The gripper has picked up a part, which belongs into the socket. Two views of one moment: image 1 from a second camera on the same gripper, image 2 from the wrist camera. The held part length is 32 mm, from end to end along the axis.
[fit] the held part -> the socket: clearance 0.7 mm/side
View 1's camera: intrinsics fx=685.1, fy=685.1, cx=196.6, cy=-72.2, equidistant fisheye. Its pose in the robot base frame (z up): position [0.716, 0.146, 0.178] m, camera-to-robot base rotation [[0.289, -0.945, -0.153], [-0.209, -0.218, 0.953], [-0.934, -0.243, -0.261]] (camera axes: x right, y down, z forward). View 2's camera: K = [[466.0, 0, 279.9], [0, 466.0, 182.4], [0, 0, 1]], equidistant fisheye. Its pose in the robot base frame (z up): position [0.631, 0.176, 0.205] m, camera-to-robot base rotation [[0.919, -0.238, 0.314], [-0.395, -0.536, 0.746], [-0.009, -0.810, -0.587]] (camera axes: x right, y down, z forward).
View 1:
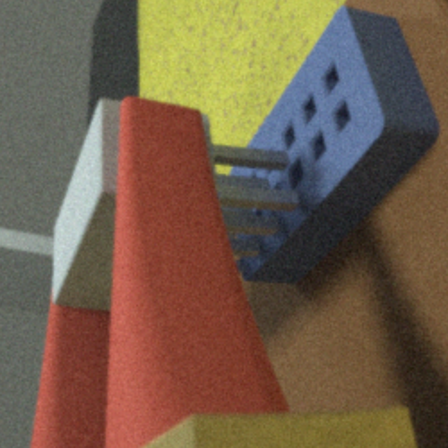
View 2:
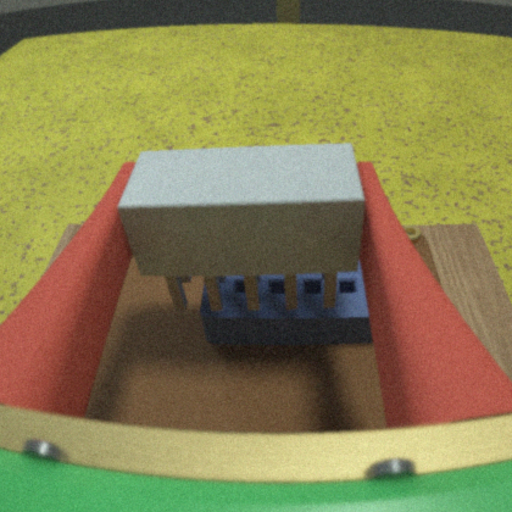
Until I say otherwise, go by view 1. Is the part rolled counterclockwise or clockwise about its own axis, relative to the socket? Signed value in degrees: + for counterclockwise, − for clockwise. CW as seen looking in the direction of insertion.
1
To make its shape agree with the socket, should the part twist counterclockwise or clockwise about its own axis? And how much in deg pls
1° clockwise
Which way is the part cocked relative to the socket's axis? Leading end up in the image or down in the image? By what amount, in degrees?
2° up
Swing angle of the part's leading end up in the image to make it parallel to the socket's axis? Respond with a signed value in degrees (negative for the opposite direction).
-2
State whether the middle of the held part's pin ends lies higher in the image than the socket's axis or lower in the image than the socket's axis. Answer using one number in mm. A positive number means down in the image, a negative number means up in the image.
14
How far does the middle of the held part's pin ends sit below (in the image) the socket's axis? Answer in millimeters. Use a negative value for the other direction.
14
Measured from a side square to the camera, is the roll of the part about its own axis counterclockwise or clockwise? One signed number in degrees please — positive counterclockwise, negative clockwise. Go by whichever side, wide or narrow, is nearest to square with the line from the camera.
31
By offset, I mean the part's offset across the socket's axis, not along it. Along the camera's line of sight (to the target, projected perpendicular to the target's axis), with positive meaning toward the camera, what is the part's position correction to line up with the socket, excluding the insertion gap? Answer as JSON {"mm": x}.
{"mm": 6}
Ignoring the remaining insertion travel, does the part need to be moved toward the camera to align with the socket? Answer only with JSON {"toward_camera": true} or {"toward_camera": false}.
{"toward_camera": true}
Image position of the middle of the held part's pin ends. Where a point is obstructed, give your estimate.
(253, 229)
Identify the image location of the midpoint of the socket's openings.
(291, 155)
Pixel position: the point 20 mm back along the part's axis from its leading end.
(144, 220)
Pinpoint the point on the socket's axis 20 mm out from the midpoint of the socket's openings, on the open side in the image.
(183, 139)
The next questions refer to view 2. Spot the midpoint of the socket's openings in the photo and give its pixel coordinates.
(312, 273)
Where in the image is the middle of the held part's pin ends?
(254, 291)
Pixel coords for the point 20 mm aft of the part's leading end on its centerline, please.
(246, 224)
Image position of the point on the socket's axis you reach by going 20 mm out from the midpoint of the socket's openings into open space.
(316, 207)
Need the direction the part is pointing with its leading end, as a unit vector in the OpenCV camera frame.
[0.04, 0.80, 0.60]
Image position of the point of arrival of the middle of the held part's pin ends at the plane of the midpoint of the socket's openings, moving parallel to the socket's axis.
(255, 299)
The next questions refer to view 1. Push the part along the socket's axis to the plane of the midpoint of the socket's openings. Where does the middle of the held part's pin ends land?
(266, 230)
